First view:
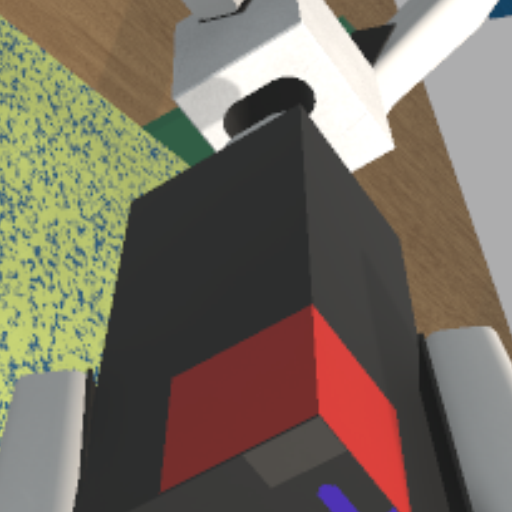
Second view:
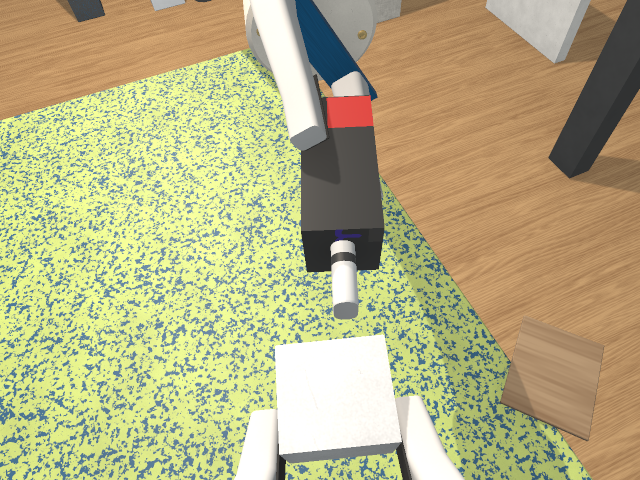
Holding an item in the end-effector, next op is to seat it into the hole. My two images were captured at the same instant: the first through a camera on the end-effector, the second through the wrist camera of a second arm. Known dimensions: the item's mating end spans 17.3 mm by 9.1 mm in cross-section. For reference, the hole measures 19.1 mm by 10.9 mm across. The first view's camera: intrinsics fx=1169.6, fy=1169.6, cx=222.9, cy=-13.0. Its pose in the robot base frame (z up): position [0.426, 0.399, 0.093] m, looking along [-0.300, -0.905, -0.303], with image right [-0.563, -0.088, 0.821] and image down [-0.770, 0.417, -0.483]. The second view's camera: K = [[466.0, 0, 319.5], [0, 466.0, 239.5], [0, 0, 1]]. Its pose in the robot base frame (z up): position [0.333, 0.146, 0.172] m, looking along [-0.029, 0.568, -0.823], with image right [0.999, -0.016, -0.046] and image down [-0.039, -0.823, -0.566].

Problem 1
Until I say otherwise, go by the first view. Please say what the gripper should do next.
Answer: Swing the item's tail end 2° to the right and 3° away from the viewer, pivoting on its leading end. Move the item 0.0012 m to the right and 0.0025 m away from the viewer. Then guide it straight in.
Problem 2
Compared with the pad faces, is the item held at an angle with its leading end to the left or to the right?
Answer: Right
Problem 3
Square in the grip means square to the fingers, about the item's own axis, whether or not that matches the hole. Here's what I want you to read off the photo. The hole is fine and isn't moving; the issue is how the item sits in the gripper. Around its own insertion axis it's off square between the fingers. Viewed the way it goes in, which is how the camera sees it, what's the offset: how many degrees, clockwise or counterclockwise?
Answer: 29 degrees counterclockwise
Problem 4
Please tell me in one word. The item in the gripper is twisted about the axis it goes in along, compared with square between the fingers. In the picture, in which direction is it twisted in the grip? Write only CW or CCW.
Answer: CCW
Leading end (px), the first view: (265, 143)
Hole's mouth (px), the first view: (269, 111)
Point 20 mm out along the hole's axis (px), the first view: (274, 171)
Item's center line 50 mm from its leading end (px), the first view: (266, 324)
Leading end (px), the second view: (345, 311)
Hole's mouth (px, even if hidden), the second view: (342, 352)
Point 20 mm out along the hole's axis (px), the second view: (336, 298)
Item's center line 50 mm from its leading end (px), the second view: (339, 196)
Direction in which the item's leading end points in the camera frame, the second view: [0.02, 0.86, -0.51]
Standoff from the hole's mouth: 0.0147 m
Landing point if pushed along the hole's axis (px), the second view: (350, 351)
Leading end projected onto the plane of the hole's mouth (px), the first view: (261, 101)
